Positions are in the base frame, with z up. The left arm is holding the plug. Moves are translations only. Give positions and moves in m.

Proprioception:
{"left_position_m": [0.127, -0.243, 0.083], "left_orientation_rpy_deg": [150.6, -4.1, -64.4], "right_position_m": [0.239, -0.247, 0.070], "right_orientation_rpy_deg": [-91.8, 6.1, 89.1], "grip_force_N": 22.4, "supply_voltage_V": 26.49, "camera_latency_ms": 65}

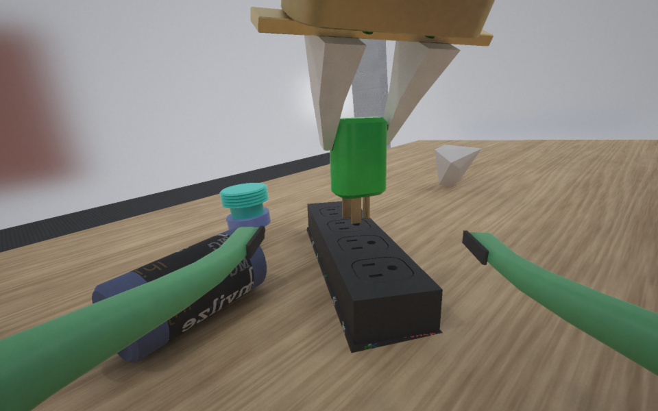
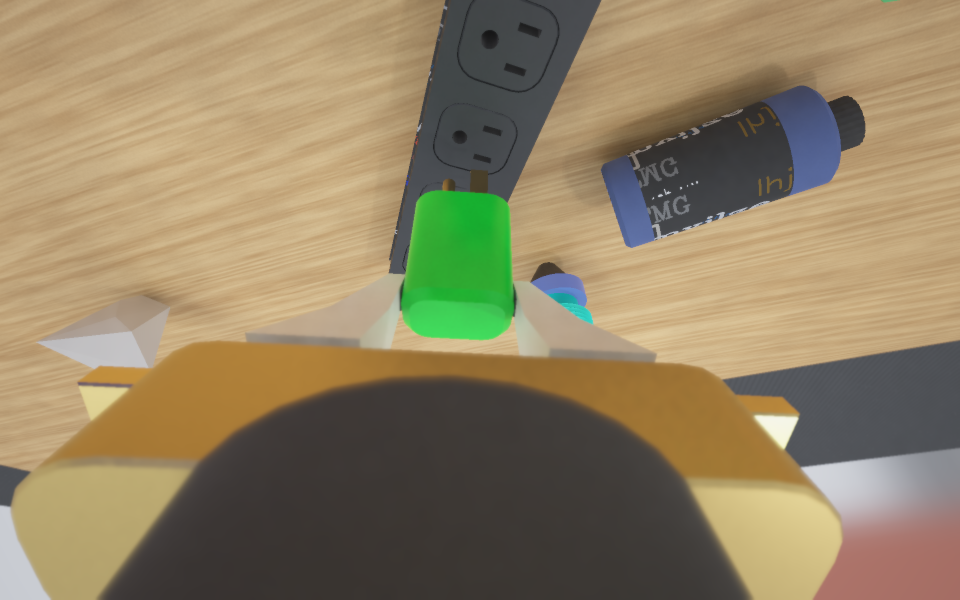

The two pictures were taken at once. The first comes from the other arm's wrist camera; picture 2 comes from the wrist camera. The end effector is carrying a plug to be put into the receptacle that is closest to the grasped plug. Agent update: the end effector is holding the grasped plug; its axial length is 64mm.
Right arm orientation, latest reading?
[-91.8, 6.1, 89.1]
